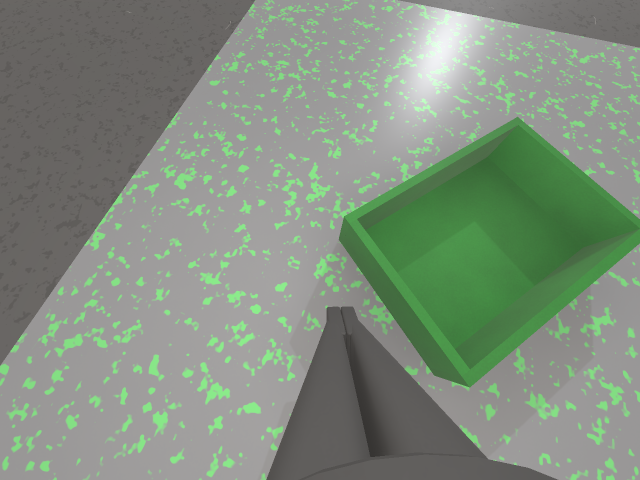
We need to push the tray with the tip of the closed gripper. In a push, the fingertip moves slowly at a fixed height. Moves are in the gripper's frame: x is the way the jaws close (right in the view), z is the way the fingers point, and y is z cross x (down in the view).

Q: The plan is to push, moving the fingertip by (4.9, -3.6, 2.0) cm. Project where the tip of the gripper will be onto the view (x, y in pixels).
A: (437, 236)

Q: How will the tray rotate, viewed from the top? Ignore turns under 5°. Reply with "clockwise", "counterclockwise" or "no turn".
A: clockwise
